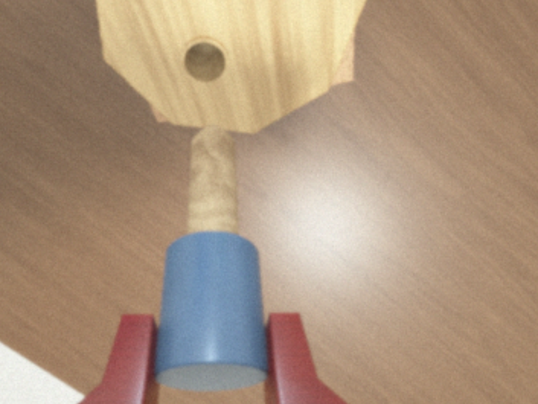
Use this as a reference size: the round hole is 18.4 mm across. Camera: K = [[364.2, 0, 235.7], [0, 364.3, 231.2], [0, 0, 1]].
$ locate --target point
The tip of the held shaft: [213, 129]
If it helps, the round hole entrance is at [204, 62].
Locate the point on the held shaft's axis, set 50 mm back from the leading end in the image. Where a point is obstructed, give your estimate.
[212, 238]

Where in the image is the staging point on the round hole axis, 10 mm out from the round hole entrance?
[204, 75]

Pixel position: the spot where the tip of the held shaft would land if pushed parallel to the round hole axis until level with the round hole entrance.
[213, 68]

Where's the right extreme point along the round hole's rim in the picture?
[225, 64]

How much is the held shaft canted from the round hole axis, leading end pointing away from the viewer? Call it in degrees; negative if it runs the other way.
-1

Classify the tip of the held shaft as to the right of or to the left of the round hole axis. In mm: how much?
right, 4.0 mm

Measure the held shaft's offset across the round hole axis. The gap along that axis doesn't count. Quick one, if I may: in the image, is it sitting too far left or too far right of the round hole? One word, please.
right

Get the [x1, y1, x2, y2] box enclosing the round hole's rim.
[183, 42, 225, 81]
